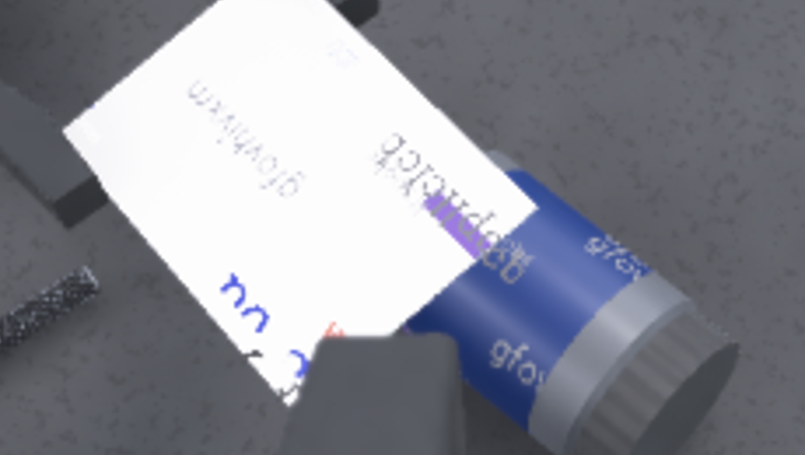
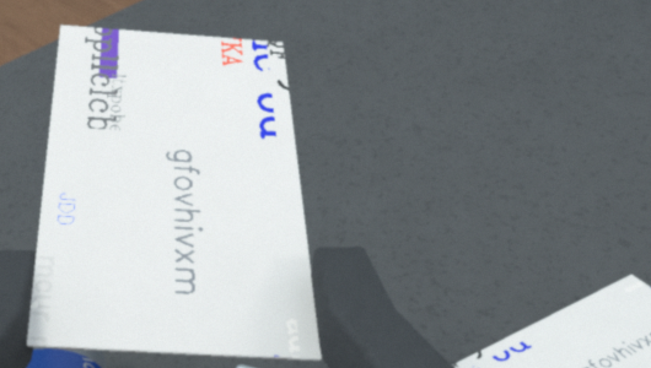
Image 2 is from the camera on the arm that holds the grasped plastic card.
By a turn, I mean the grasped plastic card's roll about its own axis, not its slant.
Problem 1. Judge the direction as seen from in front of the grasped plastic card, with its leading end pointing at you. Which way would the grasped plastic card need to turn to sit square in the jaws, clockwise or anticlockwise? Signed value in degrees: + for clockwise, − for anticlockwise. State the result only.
+7

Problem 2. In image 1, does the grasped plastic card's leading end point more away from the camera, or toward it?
Toward

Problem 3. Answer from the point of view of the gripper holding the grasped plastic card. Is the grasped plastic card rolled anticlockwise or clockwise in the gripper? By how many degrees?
7° clockwise

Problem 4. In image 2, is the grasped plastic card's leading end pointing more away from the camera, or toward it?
Away
